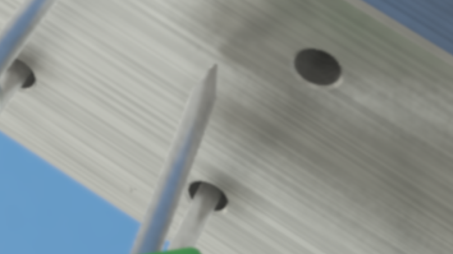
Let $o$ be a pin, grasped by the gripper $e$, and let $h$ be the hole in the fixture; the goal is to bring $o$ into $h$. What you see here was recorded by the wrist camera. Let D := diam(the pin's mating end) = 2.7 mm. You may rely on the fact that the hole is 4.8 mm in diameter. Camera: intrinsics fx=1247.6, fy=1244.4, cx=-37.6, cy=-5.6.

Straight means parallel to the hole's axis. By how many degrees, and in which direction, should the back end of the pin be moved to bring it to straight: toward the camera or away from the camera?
7°, toward the camera
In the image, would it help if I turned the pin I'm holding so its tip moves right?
Yes
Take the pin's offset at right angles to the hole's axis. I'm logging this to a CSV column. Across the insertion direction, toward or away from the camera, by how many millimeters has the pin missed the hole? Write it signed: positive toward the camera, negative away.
-4
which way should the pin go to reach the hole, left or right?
right
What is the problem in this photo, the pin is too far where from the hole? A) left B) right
A
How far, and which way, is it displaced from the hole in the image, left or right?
9 mm left
